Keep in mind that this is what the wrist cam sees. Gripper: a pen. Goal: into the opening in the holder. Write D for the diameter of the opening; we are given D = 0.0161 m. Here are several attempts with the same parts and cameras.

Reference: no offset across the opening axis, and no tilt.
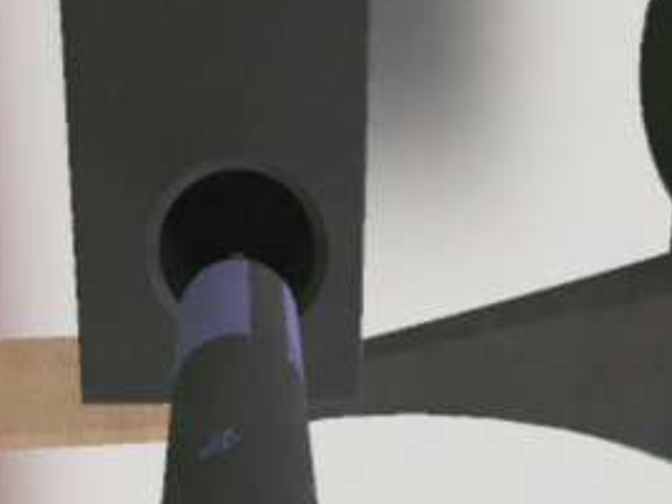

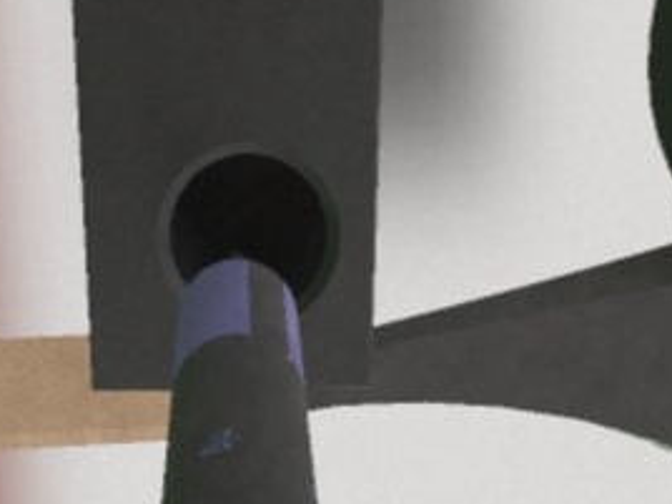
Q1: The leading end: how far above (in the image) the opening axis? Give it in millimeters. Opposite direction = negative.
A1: -1.5
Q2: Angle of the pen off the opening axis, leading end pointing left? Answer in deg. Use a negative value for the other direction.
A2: 0
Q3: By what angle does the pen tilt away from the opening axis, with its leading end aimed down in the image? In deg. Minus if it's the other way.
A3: 0
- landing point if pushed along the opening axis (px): (236, 253)

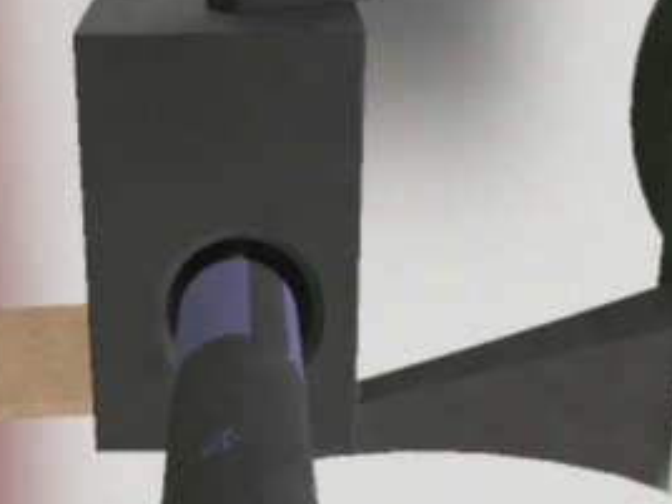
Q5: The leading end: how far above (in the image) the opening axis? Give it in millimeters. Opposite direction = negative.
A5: 9.1
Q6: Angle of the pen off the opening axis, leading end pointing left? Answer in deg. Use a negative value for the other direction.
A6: 1
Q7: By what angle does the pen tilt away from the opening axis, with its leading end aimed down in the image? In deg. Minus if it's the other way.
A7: 1
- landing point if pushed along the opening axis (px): (237, 229)

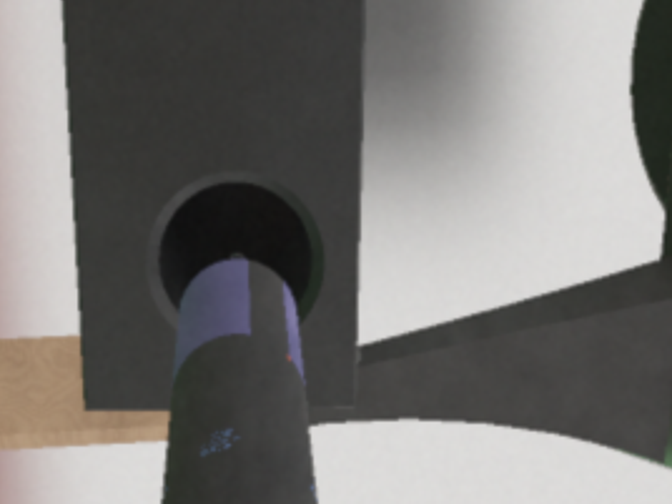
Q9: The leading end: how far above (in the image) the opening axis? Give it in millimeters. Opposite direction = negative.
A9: 2.0
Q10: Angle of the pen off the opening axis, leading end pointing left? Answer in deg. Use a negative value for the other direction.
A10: 0
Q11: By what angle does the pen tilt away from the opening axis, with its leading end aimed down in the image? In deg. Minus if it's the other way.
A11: 0
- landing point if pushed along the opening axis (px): (236, 244)

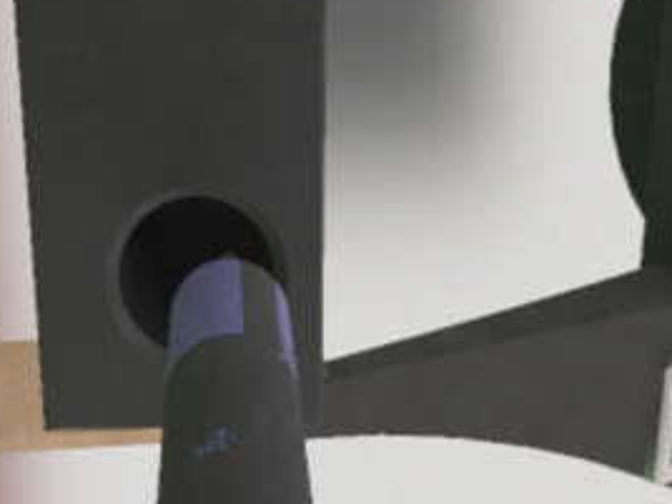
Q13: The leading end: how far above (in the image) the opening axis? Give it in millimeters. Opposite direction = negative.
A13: 2.5
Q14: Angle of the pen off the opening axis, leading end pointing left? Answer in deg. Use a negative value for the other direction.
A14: 0
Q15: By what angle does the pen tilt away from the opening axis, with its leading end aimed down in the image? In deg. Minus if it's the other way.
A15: 0
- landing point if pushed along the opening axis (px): (228, 255)

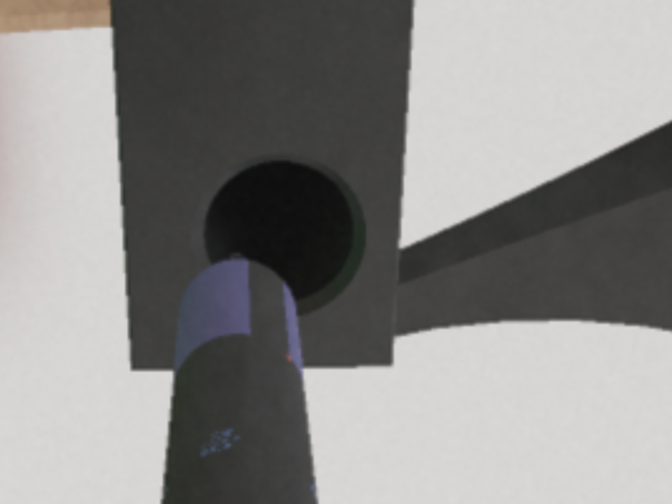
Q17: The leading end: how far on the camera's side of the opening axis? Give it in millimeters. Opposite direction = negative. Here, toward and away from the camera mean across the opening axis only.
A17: 3.6
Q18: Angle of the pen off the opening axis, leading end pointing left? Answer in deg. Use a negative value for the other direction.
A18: 0
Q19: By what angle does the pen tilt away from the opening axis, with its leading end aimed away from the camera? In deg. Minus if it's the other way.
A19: 13
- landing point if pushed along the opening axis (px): (235, 210)

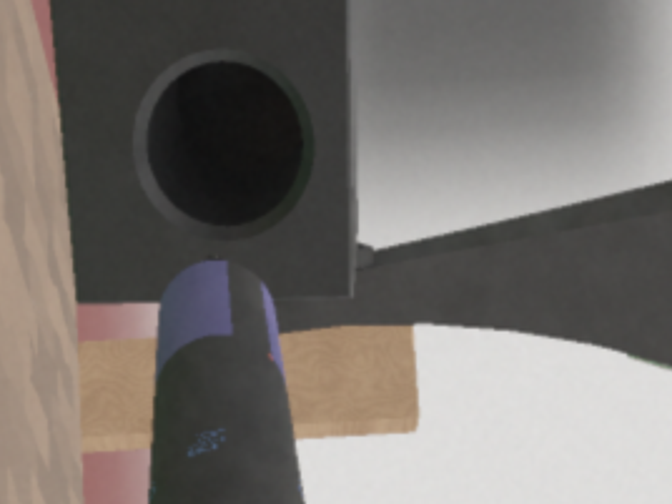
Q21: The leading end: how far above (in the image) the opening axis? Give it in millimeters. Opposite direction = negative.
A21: -9.2
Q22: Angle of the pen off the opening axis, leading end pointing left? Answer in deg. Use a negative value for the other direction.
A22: 6
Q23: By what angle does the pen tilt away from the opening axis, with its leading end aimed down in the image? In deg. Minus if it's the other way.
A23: 0
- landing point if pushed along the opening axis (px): (220, 240)

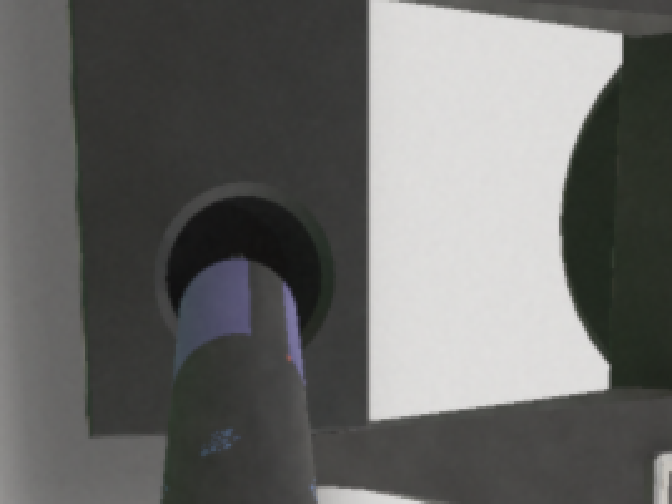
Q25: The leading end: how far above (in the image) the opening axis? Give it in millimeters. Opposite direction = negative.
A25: 2.0
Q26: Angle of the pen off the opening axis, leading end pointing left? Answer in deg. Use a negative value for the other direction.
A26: -5
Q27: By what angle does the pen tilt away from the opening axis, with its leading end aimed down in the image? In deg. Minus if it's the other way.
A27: -13
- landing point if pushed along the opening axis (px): (234, 258)
